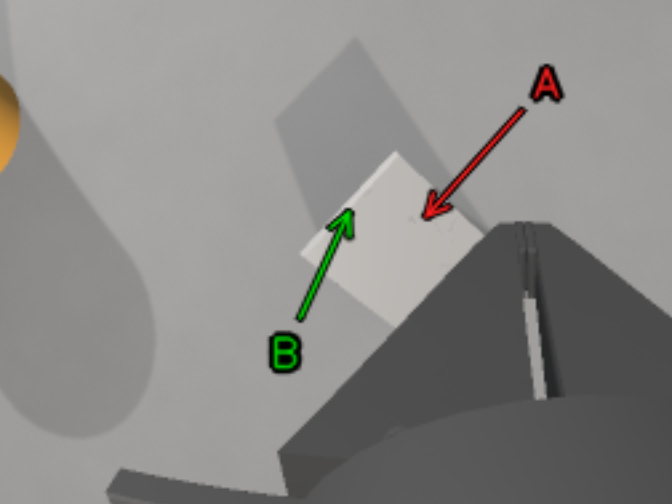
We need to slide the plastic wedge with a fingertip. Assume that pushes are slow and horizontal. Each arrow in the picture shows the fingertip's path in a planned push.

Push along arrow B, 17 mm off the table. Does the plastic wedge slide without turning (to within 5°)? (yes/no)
no
